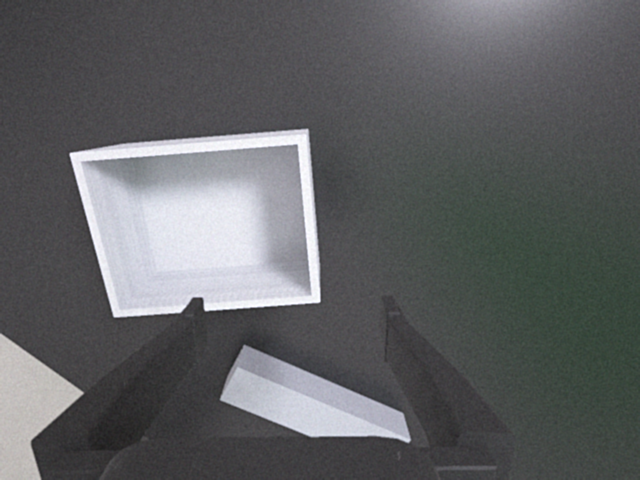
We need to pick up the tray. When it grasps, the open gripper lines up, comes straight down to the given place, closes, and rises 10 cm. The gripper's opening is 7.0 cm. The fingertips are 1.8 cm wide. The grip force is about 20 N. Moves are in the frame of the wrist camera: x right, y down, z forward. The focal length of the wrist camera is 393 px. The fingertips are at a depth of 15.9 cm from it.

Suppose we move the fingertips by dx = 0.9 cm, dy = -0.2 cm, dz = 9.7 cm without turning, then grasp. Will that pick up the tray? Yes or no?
No

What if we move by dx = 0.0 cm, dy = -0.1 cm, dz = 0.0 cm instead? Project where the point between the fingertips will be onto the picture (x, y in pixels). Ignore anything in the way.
(293, 316)

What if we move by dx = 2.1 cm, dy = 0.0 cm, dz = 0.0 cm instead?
(345, 319)
